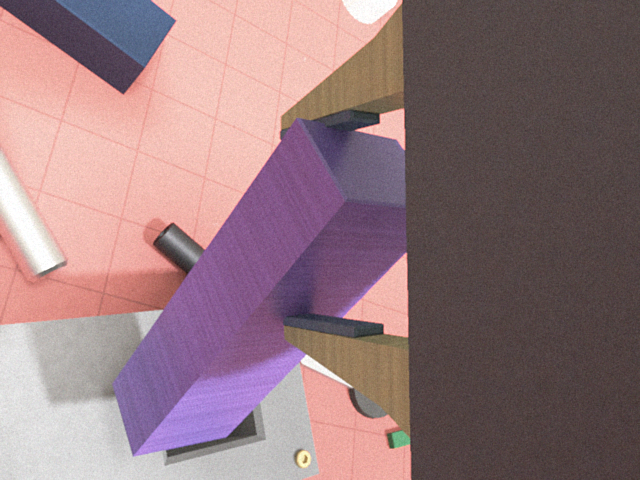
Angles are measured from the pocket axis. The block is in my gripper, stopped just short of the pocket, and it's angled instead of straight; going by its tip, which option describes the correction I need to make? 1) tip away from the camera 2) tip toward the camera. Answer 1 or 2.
1

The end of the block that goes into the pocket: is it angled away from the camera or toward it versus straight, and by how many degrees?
Toward the camera, 4.8°

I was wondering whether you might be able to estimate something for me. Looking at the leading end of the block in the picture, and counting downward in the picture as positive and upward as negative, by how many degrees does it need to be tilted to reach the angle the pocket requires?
-23.7°

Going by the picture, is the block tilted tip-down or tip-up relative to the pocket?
tip-down

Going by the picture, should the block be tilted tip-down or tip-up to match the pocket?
tip-up

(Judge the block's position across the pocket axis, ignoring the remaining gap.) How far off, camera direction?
22.6 mm too close to the camera.

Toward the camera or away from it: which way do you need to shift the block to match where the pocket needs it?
Away
